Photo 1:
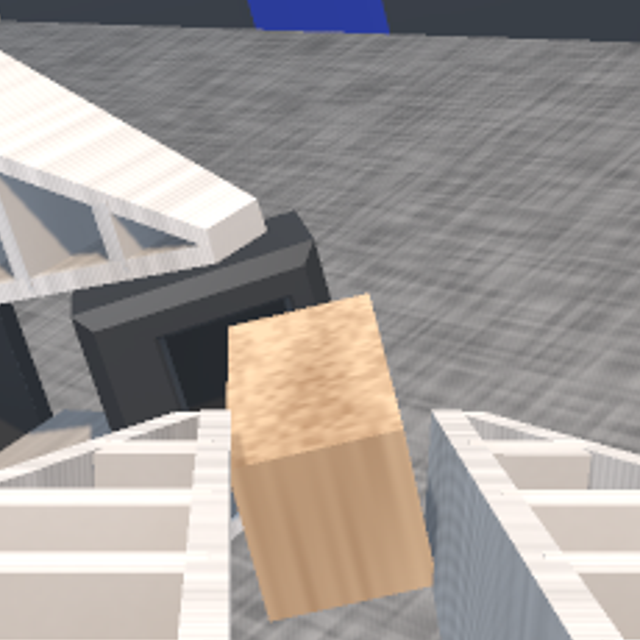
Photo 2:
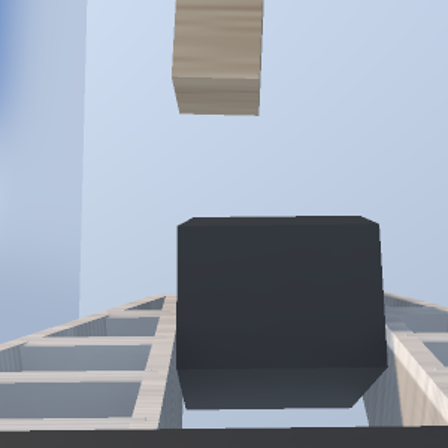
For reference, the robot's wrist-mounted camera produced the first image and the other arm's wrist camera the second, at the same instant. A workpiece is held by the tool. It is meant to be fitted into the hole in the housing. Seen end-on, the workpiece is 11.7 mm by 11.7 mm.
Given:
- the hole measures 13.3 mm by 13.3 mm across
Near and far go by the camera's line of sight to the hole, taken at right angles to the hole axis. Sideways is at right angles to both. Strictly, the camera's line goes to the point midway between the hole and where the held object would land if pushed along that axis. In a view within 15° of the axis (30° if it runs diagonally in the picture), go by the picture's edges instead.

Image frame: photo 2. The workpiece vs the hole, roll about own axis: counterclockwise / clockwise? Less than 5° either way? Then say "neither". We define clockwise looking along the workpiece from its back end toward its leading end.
neither
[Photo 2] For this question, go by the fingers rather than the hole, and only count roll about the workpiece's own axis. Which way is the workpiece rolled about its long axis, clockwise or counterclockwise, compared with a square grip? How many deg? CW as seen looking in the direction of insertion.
Counterclockwise, 14.4°
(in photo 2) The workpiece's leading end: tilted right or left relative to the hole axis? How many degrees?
Left, 3.5°
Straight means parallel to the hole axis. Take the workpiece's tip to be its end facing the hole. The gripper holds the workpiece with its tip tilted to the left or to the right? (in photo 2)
The tip is tilted to the left.
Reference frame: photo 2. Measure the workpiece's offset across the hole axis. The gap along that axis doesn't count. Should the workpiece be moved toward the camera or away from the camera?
toward the camera
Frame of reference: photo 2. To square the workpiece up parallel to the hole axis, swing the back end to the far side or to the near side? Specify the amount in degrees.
Far side, 5.7°
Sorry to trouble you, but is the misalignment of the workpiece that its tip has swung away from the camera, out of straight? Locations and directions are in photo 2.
Yes
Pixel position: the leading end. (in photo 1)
(314, 376)
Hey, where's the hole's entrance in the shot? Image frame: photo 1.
(243, 382)
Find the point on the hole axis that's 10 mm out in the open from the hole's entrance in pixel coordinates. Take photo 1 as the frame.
(253, 412)
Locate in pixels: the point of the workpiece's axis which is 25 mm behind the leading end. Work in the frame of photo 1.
(331, 507)
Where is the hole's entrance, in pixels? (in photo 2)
(271, 255)
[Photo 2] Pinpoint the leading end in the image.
(217, 97)
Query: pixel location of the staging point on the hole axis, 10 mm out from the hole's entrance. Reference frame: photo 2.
(269, 182)
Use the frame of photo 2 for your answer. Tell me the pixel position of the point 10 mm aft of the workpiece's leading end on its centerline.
(220, 30)
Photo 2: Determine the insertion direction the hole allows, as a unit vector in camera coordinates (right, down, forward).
[0.01, 0.97, -0.23]
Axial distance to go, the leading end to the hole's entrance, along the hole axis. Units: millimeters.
26 mm
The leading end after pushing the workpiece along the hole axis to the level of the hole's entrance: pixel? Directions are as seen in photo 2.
(219, 271)
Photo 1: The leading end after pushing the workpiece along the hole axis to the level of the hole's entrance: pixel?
(280, 303)
